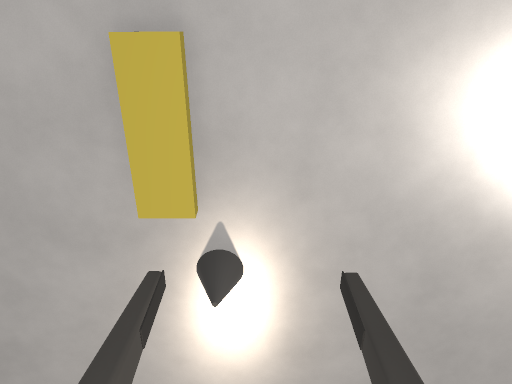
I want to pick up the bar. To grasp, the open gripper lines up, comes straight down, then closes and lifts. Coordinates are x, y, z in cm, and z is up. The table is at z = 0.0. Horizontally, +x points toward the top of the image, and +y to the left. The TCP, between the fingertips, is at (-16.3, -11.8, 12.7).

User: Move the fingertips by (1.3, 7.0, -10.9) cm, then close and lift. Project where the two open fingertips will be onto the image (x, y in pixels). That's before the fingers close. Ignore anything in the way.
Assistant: (100, 167) and (211, 168)

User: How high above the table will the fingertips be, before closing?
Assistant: 1.8 cm

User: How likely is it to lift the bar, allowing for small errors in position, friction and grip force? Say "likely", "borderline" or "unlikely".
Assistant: unlikely
